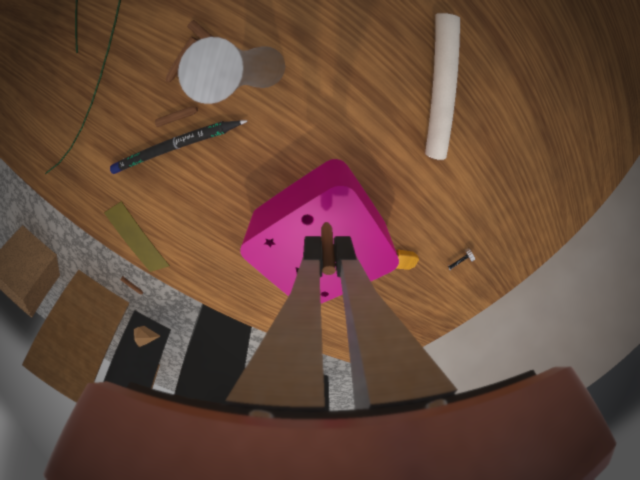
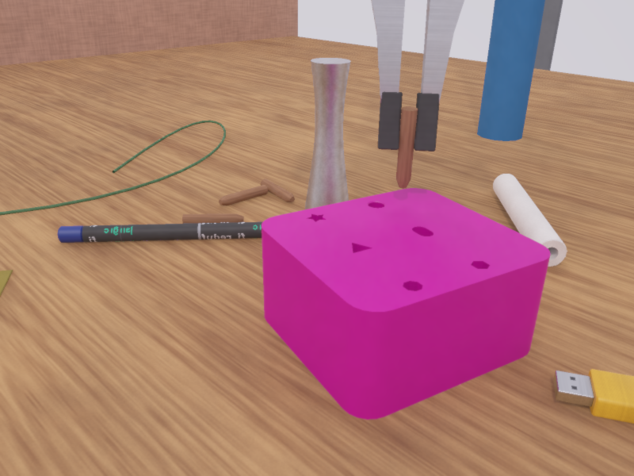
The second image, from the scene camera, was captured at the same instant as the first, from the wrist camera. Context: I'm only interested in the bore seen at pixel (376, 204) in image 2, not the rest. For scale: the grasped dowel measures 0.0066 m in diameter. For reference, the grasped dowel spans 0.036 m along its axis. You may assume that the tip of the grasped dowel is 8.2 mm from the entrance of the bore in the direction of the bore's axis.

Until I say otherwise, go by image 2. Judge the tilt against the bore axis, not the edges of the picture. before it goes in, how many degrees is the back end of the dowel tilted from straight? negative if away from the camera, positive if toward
+4°
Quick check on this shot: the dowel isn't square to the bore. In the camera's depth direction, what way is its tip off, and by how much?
Away from the camera, 4°
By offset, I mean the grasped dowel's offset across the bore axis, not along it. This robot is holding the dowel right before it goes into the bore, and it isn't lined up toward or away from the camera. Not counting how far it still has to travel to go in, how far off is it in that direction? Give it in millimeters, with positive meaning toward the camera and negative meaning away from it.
-3.0 mm
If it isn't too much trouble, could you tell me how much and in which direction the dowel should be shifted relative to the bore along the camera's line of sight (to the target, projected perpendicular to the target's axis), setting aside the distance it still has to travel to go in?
3.0 mm toward the camera
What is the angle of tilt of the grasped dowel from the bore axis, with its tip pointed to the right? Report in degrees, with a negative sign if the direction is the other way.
0
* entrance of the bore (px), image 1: (307, 219)
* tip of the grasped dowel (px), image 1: (326, 224)
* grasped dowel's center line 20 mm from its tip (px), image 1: (327, 248)
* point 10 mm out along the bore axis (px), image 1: (307, 229)
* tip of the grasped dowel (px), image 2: (402, 186)
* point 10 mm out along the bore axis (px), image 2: (377, 183)
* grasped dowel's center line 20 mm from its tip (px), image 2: (406, 144)
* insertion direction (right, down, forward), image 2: [-0.01, 0.90, 0.43]
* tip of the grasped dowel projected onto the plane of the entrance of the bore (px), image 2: (401, 203)
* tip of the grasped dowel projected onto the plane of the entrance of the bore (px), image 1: (325, 216)
